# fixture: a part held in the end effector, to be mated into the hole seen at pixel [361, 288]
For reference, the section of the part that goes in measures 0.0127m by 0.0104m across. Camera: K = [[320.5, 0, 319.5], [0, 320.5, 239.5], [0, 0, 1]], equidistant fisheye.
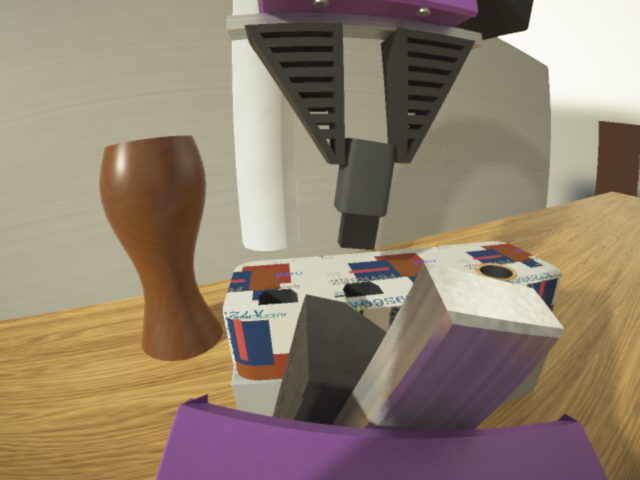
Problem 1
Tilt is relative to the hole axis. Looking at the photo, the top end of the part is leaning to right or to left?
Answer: right
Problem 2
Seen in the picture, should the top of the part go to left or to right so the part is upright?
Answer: left
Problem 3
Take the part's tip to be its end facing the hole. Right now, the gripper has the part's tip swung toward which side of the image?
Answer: Left
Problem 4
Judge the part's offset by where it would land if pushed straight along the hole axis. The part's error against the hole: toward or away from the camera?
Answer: Away
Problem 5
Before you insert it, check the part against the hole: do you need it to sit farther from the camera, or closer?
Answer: Closer
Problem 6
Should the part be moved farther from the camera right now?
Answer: No
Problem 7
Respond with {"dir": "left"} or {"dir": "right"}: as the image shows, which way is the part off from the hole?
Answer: {"dir": "left"}
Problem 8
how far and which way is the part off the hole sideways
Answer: 2.8 mm left
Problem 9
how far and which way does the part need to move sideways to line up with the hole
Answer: 2.8 mm right
